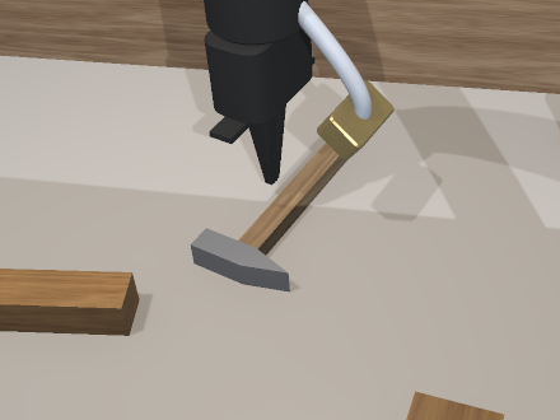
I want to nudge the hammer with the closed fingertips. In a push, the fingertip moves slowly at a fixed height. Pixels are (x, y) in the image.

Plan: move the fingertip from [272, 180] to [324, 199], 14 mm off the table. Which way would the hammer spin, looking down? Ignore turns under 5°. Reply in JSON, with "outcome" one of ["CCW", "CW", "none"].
{"outcome": "CW"}
